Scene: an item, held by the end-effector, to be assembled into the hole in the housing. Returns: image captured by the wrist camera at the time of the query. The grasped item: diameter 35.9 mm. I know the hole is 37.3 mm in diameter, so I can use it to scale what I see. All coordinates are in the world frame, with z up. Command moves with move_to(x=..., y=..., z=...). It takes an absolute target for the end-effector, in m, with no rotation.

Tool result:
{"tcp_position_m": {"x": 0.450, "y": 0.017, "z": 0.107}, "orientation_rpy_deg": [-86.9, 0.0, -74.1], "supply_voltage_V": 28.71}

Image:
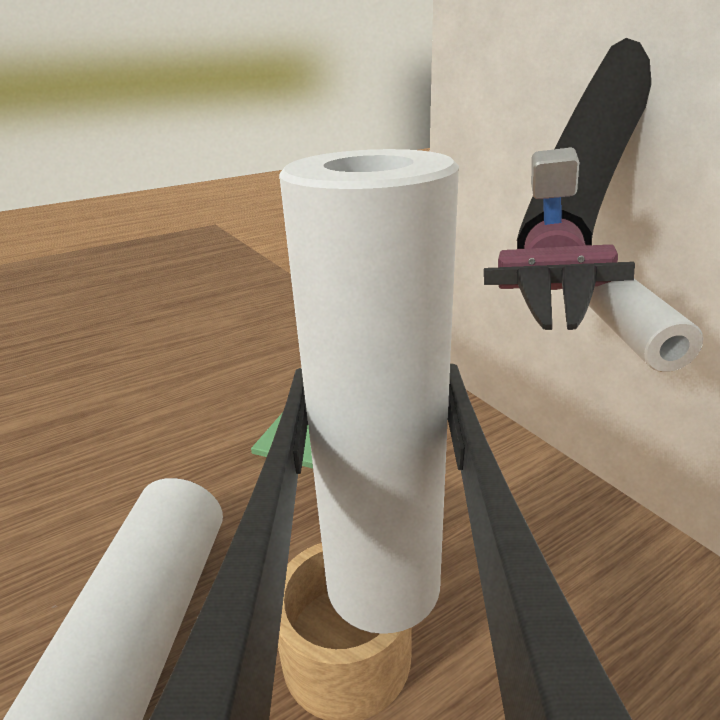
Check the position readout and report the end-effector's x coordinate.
0.450
